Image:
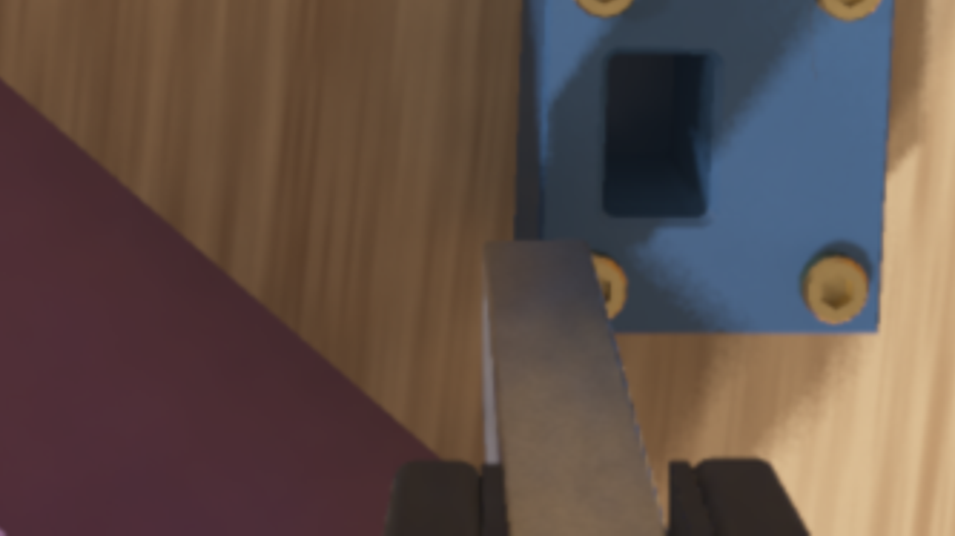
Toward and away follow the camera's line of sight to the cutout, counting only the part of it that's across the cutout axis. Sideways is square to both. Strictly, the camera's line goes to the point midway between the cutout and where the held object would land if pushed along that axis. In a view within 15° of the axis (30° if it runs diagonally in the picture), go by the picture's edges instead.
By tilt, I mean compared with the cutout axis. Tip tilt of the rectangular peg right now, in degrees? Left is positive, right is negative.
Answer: -2°
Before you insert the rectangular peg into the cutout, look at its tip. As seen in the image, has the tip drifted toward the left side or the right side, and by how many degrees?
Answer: The right side, 2 degrees
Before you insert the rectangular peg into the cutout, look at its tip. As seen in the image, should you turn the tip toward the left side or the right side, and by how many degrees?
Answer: The left side, 2 degrees
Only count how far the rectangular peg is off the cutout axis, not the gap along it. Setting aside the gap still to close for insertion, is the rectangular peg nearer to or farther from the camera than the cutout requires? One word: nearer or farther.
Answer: farther
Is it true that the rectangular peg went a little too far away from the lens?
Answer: Yes
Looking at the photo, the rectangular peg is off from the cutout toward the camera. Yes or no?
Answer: No
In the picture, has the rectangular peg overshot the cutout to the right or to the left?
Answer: It has overshot to the left.
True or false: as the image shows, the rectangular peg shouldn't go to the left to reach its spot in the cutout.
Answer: True
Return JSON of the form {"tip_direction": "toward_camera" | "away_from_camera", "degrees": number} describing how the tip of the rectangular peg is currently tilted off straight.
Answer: {"tip_direction": "away_from_camera", "degrees": 4}
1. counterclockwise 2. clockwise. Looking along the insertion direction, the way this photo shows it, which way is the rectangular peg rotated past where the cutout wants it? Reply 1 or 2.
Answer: 1
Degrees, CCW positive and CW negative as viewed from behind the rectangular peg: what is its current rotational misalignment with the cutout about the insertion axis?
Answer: 2°
